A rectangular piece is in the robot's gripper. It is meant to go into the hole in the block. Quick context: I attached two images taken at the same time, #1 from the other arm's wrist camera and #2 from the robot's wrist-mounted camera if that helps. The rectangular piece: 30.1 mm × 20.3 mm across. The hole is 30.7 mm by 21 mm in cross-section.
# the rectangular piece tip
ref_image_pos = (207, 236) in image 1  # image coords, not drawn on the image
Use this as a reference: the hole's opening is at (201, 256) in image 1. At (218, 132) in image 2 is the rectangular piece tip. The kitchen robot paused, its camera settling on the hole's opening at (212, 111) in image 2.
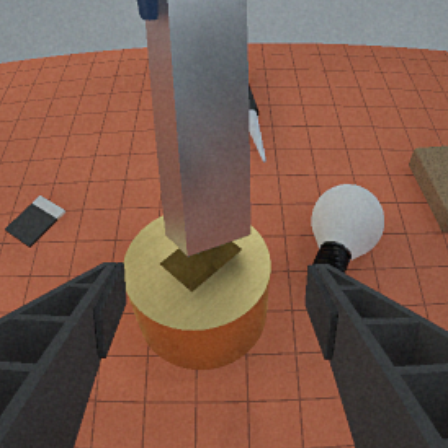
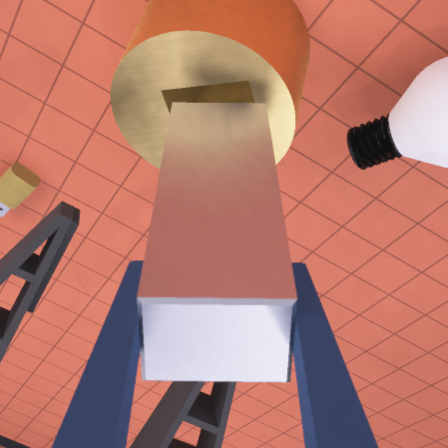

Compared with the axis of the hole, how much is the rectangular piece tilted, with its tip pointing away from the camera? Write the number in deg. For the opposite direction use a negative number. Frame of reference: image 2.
21

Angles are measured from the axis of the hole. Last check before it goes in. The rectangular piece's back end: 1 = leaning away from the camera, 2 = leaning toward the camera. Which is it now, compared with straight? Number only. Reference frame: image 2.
2
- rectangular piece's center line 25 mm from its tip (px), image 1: (204, 182)

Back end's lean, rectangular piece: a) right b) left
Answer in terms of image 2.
a

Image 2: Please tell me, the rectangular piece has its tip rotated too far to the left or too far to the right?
Too far to the left.
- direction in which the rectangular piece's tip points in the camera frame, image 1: [0.03, 0.85, 0.53]
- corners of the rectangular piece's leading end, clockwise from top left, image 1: (168, 237), (225, 219), (247, 236), (188, 256)
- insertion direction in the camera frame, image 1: [0.03, 0.59, 0.81]
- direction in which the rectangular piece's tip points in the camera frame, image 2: [0.02, -0.53, 0.85]
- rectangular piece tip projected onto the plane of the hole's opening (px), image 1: (209, 251)
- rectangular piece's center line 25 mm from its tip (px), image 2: (218, 161)
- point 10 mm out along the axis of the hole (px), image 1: (199, 242)

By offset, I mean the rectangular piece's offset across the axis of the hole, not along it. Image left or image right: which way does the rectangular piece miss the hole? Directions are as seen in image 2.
Image right

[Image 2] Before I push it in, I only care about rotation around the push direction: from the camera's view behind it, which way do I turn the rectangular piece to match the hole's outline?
Counterclockwise
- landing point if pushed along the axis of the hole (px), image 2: (224, 111)
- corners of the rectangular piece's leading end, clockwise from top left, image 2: (175, 104), (262, 105), (260, 158), (176, 157)
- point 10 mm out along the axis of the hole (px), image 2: (206, 130)

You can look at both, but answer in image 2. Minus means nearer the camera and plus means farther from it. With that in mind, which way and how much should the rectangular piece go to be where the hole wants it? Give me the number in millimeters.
+2 mm

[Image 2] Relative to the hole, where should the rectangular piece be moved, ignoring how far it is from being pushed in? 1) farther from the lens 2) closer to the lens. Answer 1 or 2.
1

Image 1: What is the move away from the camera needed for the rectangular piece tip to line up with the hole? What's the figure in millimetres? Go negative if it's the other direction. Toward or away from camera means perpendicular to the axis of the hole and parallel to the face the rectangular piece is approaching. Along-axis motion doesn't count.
-2
